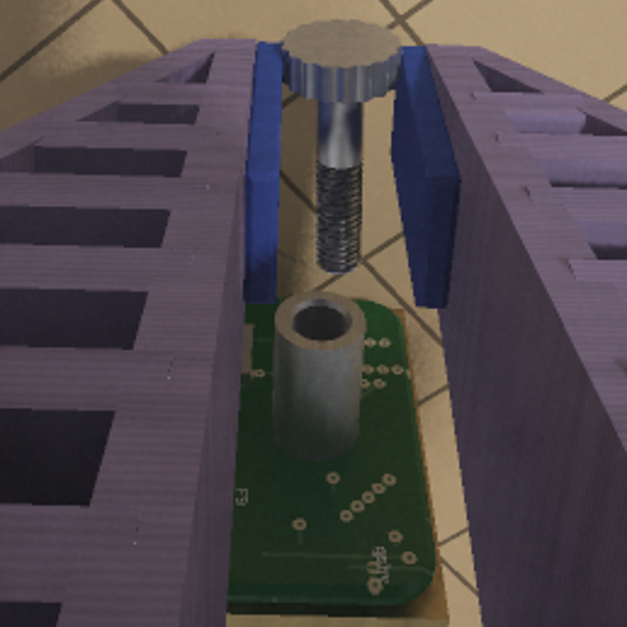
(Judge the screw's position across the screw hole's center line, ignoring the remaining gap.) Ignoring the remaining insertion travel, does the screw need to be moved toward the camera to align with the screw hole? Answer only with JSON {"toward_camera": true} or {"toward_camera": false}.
{"toward_camera": false}
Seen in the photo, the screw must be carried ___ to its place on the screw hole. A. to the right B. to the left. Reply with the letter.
B
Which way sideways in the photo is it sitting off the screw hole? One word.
right
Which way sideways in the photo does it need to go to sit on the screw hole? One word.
left
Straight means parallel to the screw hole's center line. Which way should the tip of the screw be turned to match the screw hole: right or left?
Left
